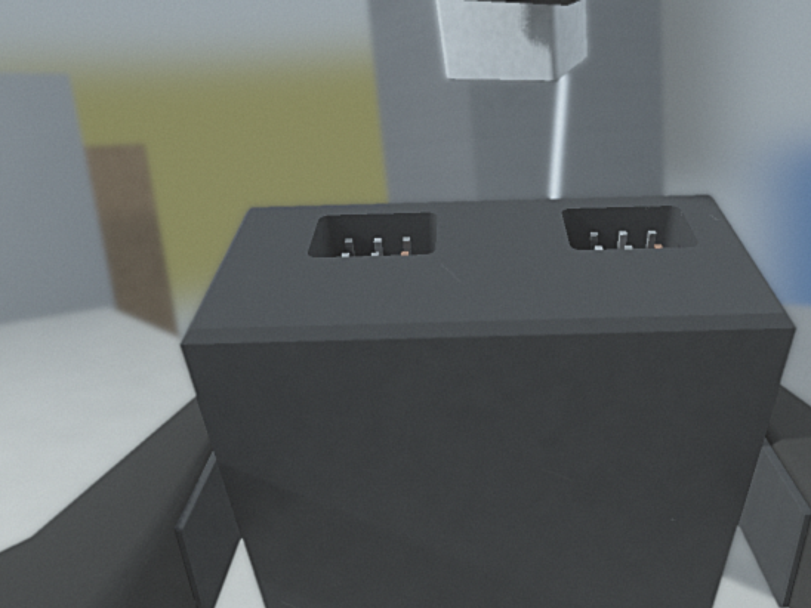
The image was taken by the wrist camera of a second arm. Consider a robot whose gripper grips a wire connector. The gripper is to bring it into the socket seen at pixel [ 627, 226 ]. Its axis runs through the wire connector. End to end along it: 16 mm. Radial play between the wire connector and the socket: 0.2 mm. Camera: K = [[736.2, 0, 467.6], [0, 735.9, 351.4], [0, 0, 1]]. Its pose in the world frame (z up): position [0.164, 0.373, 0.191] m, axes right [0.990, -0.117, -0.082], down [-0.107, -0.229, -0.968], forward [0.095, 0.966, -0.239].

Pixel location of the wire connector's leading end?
(517, 69)
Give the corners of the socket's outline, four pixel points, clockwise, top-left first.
(560, 208), (678, 205), (701, 247), (571, 250)
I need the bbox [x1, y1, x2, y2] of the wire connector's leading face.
[443, 57, 590, 83]
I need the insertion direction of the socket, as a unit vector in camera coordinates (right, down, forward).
[0.02, 0.80, 0.60]
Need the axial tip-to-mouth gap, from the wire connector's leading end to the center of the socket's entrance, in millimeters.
13.5 mm
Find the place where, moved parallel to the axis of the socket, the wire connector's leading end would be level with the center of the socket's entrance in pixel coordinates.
(515, 196)
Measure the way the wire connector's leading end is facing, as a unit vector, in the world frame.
[0.09, 0.35, -0.93]
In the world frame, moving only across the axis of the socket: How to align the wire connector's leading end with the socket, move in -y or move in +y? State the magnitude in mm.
-y, 8.4 mm
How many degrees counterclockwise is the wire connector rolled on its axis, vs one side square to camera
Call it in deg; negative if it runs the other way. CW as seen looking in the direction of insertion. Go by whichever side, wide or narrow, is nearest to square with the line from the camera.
-26
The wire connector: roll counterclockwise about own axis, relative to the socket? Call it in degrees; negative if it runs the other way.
-29
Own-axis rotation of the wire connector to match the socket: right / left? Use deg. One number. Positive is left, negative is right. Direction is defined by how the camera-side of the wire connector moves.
-29
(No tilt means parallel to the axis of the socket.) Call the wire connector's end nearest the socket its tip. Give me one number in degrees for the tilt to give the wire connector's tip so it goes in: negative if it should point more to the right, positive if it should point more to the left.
+6°
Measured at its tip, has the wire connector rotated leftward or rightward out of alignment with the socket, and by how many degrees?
Rightward, 6°
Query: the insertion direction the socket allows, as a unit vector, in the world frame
[0.00, 0.40, -0.92]
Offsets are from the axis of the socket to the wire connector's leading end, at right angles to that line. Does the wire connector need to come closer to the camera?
Yes.
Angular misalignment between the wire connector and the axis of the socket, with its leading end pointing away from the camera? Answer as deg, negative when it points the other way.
-1
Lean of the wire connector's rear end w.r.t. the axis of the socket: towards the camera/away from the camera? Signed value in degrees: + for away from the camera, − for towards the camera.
1
